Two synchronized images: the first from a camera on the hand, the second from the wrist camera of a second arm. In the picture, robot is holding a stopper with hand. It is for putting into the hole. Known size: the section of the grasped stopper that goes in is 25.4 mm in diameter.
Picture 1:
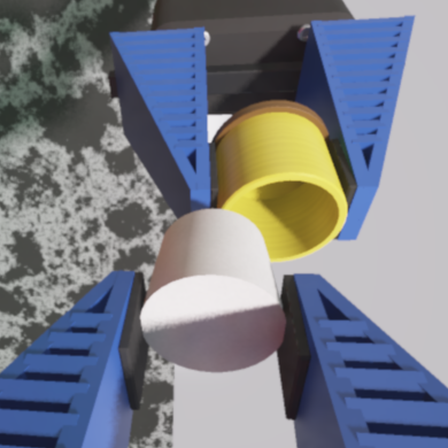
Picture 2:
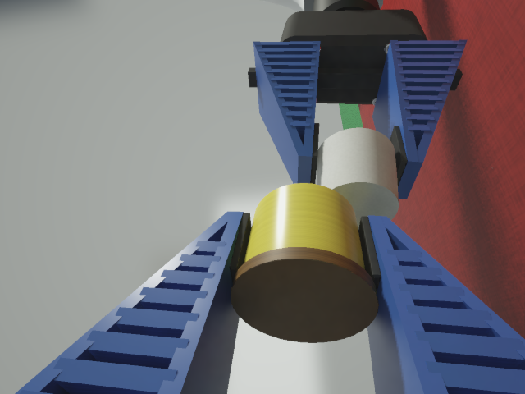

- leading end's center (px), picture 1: (212, 251)
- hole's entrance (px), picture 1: (280, 223)
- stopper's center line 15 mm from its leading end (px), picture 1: (211, 298)
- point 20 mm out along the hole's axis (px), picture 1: (294, 292)
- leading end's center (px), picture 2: (357, 208)
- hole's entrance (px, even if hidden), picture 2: (303, 223)
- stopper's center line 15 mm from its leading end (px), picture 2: (355, 174)
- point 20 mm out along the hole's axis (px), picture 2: (304, 183)
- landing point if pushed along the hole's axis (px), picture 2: (361, 227)
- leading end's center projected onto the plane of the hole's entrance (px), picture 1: (210, 226)
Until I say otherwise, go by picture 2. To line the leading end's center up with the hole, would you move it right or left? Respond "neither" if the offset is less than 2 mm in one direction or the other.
left
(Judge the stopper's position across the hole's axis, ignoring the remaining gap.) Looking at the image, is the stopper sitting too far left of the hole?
No
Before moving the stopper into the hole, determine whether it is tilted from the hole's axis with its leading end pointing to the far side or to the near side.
far side
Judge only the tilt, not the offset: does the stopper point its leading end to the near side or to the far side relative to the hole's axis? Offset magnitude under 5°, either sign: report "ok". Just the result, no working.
far side
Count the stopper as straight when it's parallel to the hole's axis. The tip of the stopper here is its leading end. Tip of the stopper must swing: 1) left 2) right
2
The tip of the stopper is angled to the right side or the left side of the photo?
It is angled to the left side.
